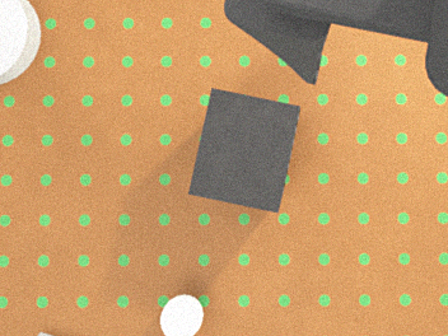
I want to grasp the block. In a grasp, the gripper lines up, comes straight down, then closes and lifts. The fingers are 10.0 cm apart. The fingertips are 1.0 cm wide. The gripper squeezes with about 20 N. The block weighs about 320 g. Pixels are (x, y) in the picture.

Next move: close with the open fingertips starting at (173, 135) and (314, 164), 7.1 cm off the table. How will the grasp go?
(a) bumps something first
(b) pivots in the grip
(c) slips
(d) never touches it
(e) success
e
